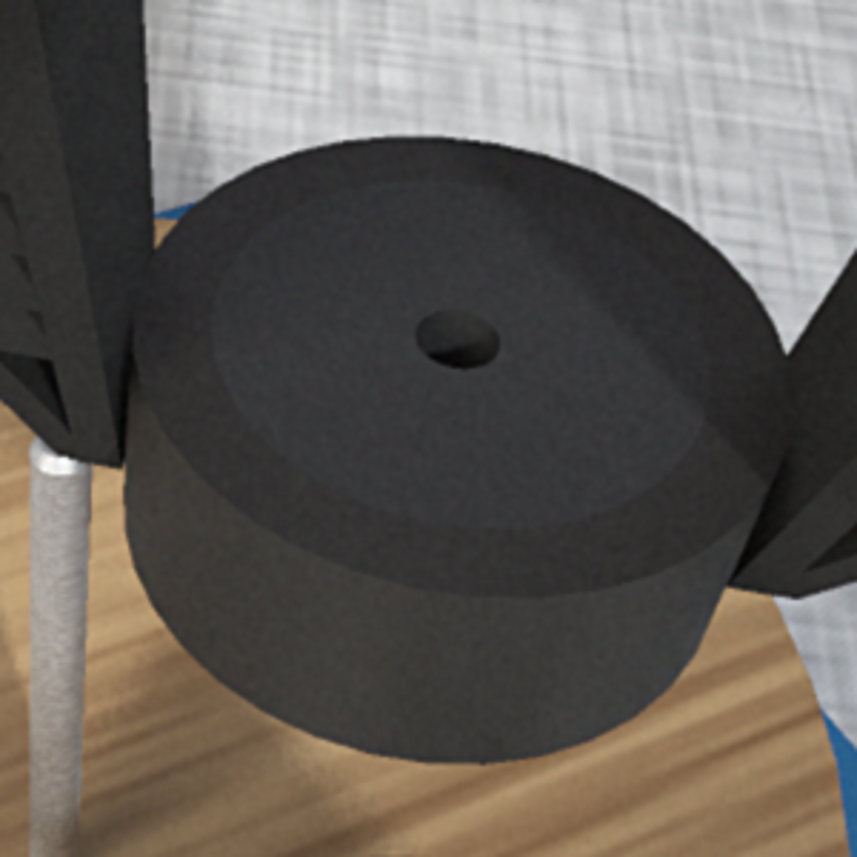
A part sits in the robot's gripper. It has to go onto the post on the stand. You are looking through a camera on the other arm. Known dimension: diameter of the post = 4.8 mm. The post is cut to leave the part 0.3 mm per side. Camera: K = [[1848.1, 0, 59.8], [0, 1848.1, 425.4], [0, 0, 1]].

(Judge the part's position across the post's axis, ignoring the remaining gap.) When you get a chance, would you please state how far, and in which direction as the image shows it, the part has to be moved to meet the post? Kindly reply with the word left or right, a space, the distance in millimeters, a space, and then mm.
left 26.1 mm
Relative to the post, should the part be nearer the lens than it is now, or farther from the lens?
Farther
